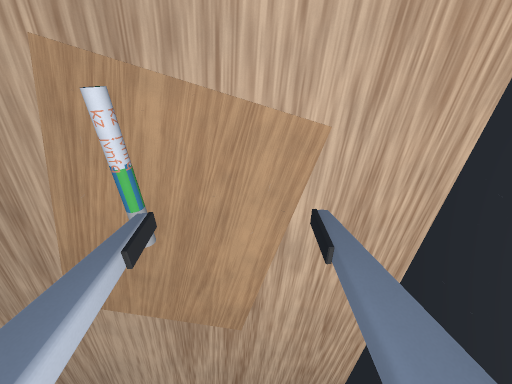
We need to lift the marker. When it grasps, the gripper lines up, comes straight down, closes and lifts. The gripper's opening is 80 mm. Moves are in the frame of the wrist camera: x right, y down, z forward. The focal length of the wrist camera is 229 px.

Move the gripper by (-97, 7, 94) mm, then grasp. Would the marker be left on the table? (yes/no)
no
